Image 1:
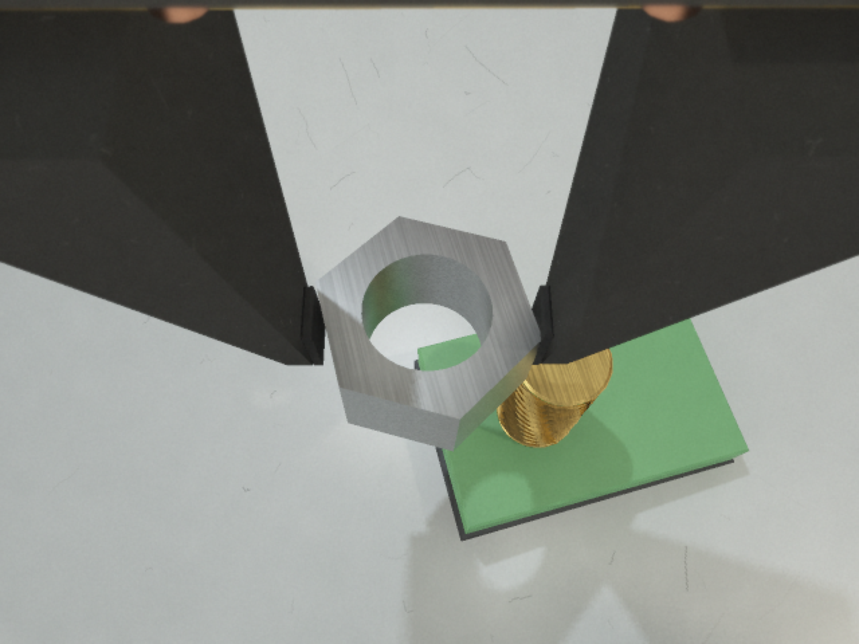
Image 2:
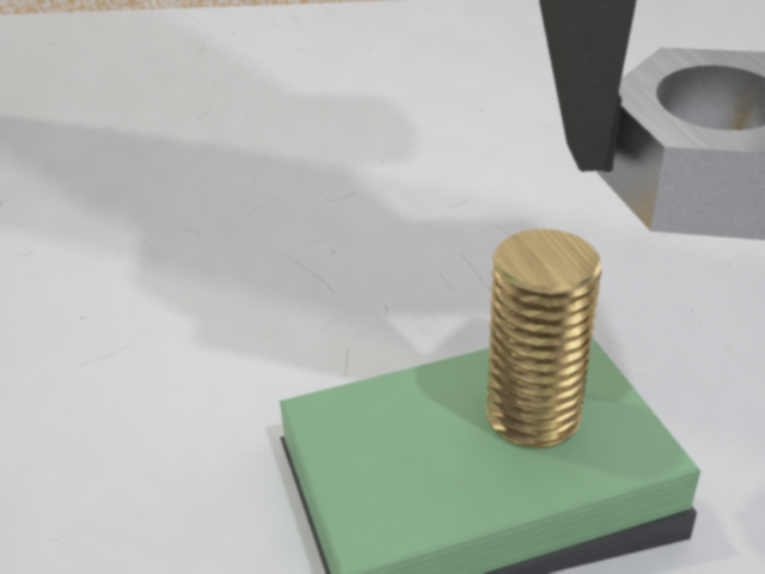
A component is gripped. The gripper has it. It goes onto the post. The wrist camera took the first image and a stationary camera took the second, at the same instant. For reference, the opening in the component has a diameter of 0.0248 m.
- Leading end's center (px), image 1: (424, 354)
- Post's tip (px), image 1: (564, 358)
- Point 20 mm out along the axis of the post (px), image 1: (581, 326)
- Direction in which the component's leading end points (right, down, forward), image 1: [-0.03, 0.45, 0.89]
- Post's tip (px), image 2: (547, 256)
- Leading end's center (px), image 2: (702, 180)
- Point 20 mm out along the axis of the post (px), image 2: (554, 176)
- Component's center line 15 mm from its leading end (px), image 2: (715, 119)
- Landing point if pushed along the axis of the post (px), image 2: (691, 236)
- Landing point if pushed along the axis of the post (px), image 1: (425, 374)
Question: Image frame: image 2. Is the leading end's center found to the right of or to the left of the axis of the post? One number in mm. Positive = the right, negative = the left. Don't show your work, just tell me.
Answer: 30
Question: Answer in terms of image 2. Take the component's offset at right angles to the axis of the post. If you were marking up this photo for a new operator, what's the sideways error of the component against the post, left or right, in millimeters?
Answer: Right, 30 mm
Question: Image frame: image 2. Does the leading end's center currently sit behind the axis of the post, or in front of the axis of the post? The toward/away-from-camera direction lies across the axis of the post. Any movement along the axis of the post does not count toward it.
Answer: Behind
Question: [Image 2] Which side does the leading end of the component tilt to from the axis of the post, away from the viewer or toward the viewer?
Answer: Away
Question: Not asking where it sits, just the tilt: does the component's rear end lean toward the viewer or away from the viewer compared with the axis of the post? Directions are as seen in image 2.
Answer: Toward
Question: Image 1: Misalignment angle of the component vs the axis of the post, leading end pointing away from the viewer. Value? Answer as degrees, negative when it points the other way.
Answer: -5
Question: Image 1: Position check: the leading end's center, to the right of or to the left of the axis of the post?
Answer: Left
